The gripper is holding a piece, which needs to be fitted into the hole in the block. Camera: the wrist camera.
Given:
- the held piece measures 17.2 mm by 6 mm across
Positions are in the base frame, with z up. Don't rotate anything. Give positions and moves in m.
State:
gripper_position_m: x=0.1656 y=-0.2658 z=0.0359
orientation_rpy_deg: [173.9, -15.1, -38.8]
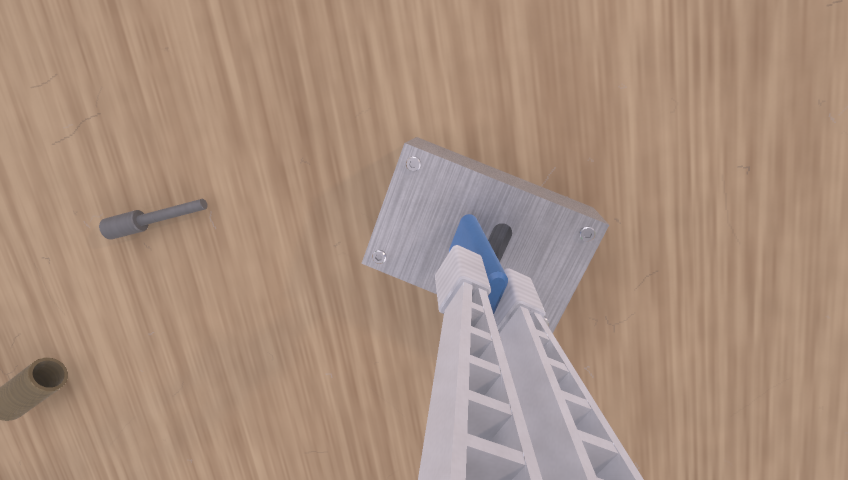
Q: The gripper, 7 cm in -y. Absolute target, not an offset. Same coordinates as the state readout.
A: x=0.1656 y=-0.3358 z=0.0359

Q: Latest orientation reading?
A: [173.9, -15.1, -38.8]
